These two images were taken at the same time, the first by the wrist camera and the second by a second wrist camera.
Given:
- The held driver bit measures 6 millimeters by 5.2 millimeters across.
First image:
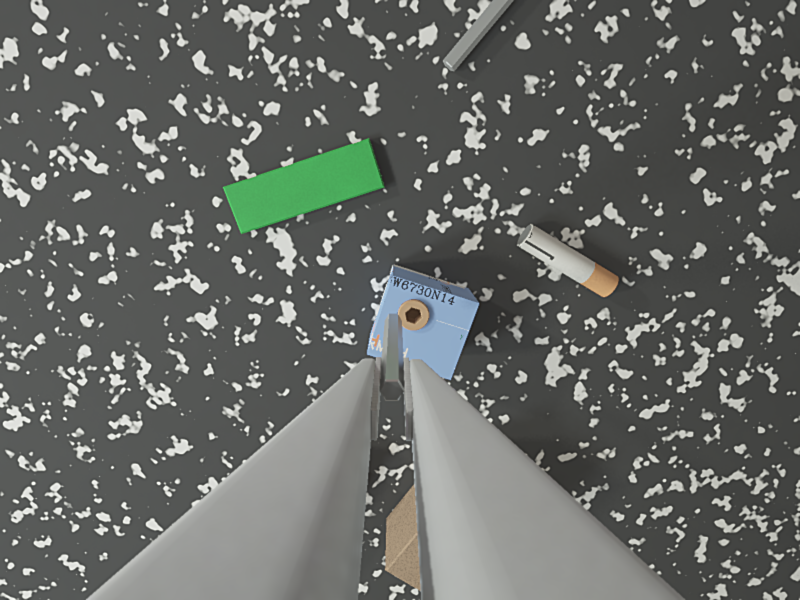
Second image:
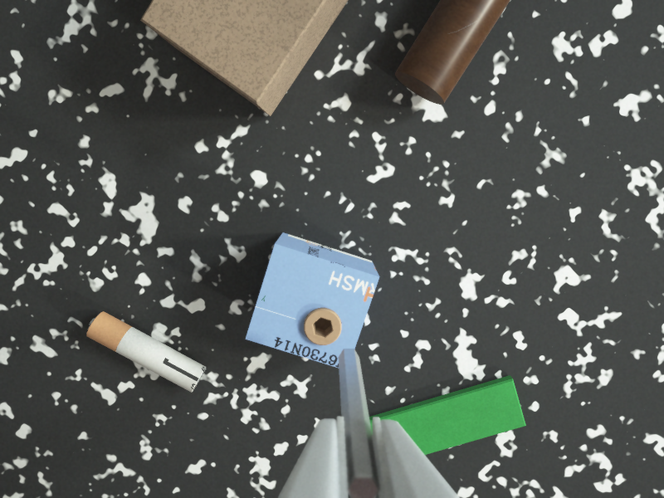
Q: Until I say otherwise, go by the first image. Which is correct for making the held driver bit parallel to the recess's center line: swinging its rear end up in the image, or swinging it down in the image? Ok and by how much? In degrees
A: 0°
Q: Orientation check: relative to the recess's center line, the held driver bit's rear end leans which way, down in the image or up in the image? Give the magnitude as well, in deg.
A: 0°
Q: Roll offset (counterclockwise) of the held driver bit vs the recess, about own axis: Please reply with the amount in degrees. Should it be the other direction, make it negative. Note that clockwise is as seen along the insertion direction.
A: 17
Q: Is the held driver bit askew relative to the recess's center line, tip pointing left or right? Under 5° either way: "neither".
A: neither
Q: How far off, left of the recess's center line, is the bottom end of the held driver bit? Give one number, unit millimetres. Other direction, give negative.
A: 8
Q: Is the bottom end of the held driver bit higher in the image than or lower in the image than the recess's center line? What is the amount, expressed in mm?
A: Higher, 3 mm
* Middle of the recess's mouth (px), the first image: (413, 315)
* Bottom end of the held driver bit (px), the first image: (393, 320)
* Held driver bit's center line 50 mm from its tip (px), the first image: (392, 375)
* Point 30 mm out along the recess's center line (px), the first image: (416, 340)
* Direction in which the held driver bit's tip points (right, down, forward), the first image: [-0.01, -0.23, 0.97]
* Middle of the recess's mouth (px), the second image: (322, 327)
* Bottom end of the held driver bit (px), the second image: (348, 356)
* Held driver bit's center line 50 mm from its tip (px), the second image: (359, 459)
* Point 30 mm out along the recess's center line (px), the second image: (321, 364)
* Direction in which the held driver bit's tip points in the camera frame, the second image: [0.01, -0.15, 0.99]
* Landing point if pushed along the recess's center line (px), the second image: (346, 336)
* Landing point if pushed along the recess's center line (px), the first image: (393, 308)
